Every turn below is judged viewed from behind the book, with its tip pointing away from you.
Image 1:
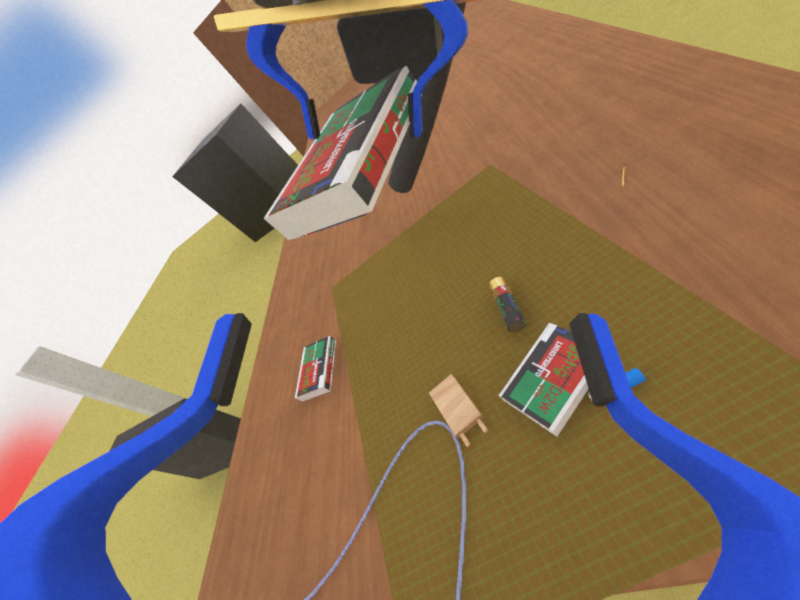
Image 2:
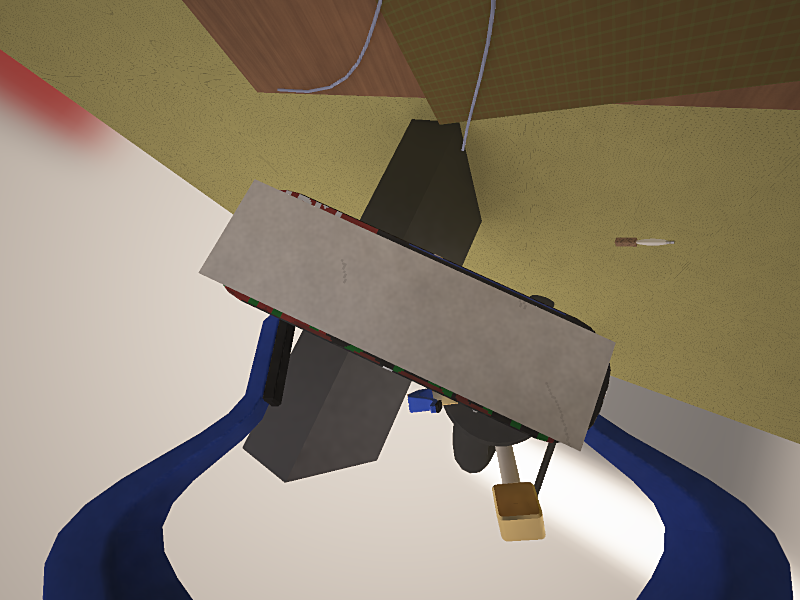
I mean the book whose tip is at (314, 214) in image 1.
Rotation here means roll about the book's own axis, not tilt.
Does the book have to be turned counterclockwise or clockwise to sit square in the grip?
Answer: Counterclockwise
